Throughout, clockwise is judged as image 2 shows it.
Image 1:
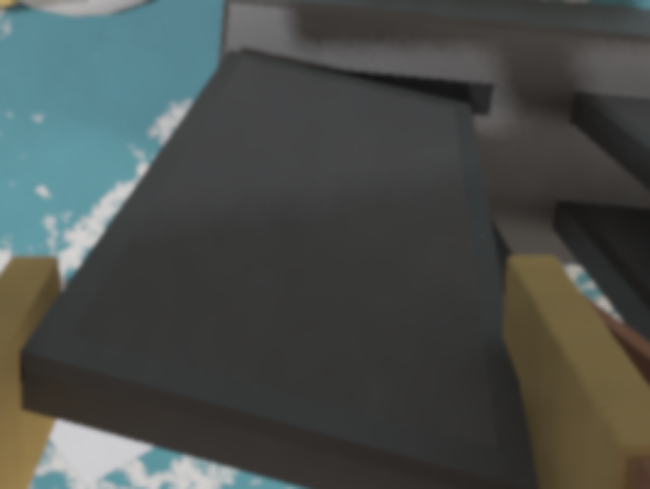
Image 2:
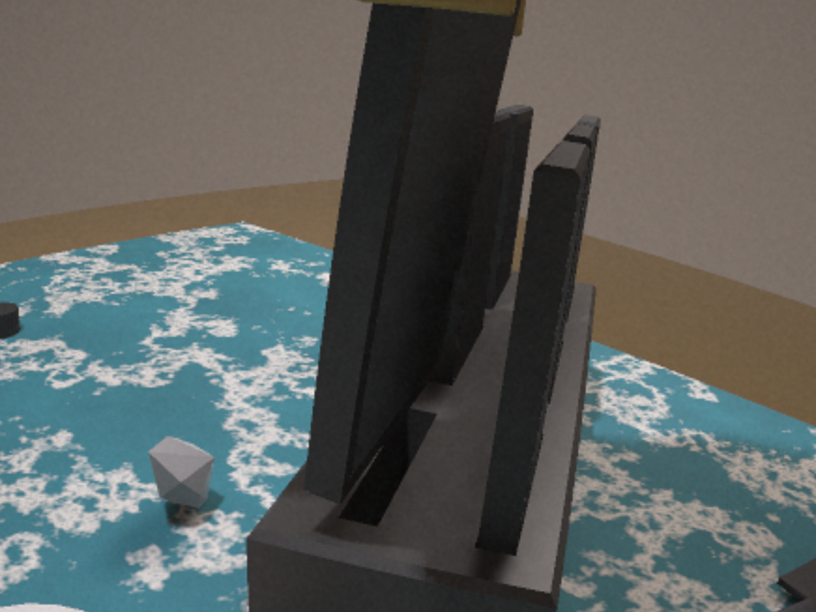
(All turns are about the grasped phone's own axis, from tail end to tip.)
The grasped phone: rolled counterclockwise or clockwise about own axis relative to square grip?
clockwise
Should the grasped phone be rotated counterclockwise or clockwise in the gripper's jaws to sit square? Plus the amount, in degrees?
11° counterclockwise
